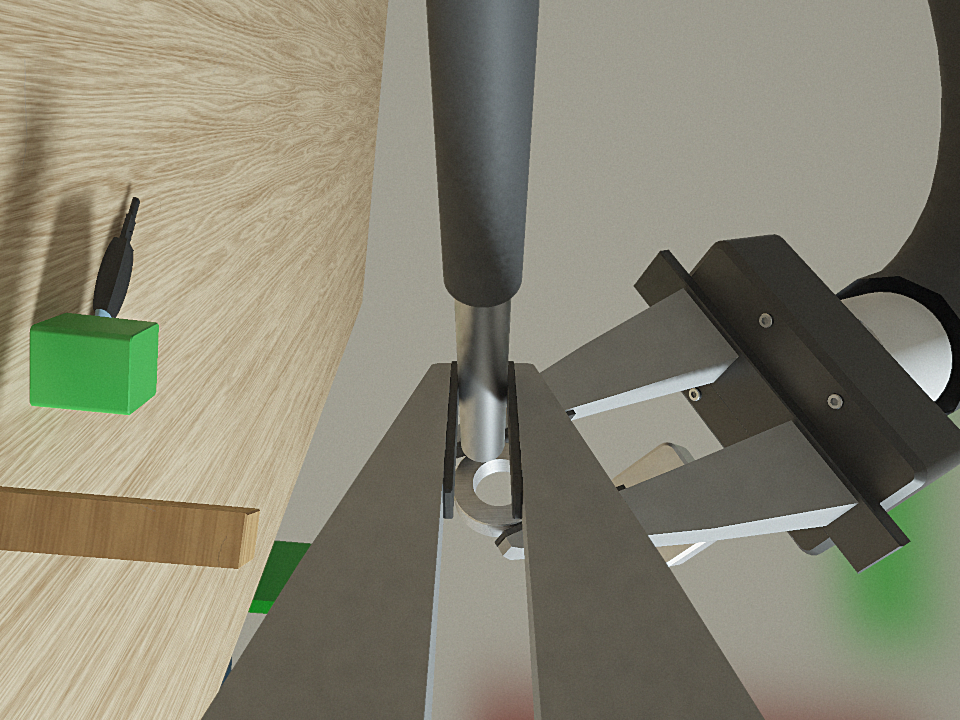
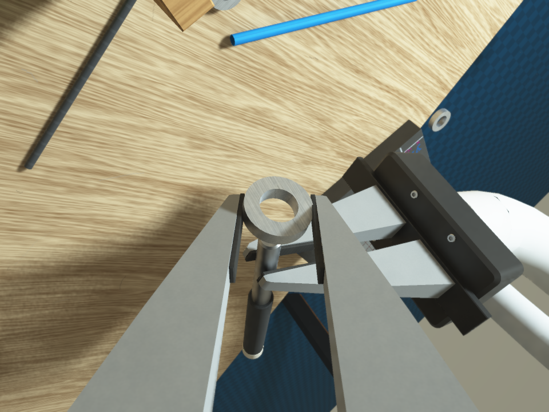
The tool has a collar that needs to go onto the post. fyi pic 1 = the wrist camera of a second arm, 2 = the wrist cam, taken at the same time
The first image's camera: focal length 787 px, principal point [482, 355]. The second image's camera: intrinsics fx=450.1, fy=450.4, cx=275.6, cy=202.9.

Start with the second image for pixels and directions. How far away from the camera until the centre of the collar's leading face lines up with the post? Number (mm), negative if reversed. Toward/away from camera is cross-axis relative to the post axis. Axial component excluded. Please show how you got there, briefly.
The second image: leading end at [275, 214], post at [270, 238]
The first image: leading end at [499, 482], post at [482, 444]
Let g be the gap along the axis, d the offset away from the second image's camera, and s the offset to the right in the second image
s ≈ 0.5 mm
In the second image it looks 8.5 mm out along the axis: 0.52 g + 0.85 d = 8.5
In the first image it looks 4.2 mm across the axis (right is positive): -0.81 d + 0.59 s = 4.2
Solving: g = 24.2 mm, d = -4.8 mm
So: +4.8

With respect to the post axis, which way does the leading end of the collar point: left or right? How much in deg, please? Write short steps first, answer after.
Leading end at [275, 214]
10 mm back along its center line: [281, 198]
If it were straight, that would be at [278, 197]
The difference has a component of 3.3 px right
At about 3.0 px/mm, that's 3.3 / 3.0 = 1.1 mm
Its rear end leans asin(1.1 / 10) = 6° that way, so its leading end points left
So: Left, 6°
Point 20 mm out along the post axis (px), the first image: [482, 483]
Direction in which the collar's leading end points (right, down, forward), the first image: [-0.08, -0.63, -0.77]
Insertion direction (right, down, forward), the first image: [0.00, -0.57, -0.82]
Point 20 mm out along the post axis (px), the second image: [275, 209]
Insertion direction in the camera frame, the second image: [-0.09, 0.58, 0.81]
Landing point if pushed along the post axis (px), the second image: [269, 248]
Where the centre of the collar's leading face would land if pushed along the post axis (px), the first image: [501, 435]

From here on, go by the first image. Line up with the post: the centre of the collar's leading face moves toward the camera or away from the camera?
Toward
